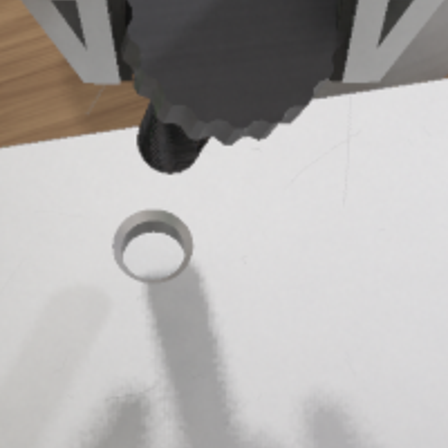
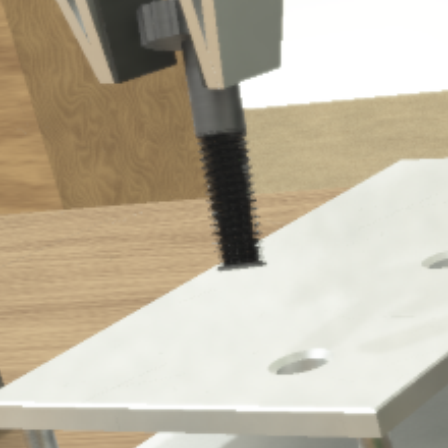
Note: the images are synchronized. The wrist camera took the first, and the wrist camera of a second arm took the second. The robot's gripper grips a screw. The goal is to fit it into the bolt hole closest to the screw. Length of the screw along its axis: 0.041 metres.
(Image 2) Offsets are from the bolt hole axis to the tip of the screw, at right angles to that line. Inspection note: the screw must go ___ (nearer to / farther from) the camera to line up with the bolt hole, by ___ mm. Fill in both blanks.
Farther from, 1.5 mm
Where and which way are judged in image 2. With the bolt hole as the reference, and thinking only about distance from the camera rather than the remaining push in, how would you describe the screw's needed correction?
Further from the camera
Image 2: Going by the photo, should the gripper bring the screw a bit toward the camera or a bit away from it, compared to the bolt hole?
A bit away from the camera, 1.5 mm.
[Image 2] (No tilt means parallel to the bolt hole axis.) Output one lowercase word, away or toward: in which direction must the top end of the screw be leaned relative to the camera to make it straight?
toward
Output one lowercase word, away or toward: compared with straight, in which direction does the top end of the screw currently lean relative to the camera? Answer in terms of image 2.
away
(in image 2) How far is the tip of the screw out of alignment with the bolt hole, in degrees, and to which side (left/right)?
5 degrees, left
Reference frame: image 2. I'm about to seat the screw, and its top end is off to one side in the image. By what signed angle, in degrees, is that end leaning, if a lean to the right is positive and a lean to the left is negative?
5°
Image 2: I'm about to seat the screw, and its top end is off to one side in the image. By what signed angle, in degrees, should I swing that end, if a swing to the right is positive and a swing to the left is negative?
-5°
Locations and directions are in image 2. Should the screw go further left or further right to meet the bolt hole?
right
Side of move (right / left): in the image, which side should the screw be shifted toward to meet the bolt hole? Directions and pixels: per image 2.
Right
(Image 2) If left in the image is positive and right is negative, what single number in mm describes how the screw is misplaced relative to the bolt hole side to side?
+5.1 mm
